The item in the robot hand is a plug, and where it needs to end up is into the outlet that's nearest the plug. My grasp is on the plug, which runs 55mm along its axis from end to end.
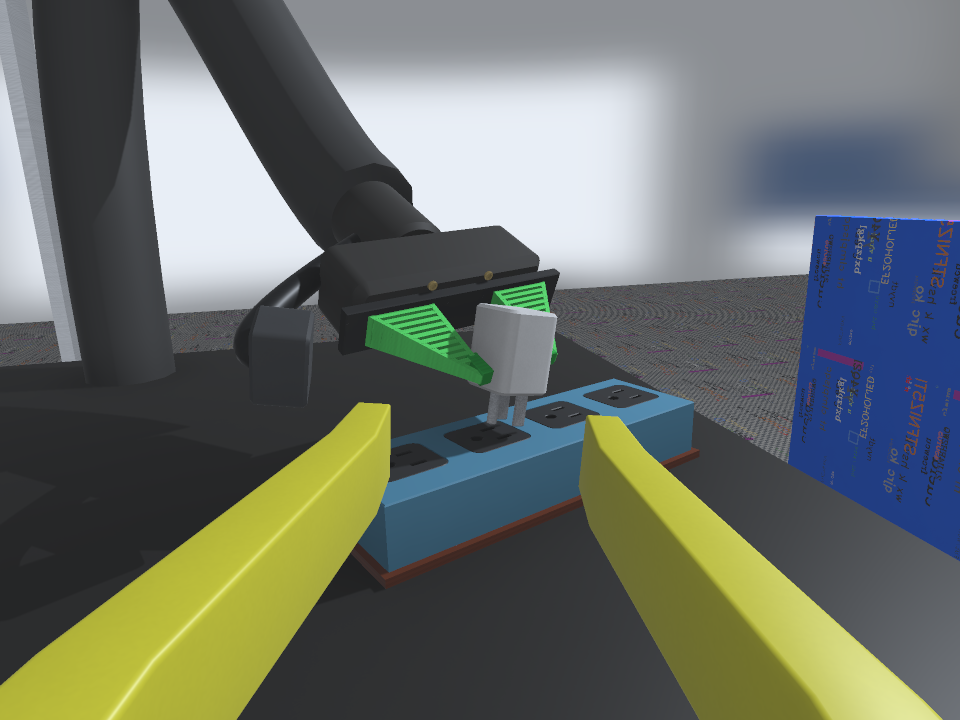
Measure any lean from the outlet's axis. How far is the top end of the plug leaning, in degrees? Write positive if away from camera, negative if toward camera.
+7°
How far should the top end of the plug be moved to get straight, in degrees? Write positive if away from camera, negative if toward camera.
-7°
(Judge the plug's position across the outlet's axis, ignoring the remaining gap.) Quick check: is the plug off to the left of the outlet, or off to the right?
It's off to the right.
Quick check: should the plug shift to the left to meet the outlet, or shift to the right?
It should shift to the left.
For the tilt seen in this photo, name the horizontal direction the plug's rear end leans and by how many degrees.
Right, 9°
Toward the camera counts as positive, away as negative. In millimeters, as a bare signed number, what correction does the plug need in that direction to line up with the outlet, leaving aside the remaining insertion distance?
4.7
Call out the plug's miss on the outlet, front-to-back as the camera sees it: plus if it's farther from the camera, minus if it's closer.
+4.7 mm
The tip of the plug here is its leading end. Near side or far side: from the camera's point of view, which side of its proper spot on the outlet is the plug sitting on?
Far side
